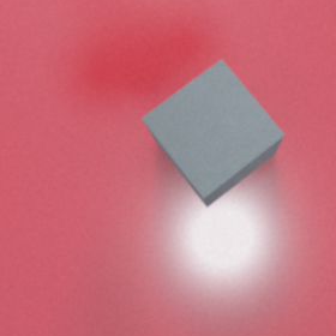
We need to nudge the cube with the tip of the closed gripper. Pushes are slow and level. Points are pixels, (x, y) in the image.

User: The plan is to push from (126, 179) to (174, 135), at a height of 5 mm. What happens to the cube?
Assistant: It slides, and turns clockwise by about 40° (seen from above).
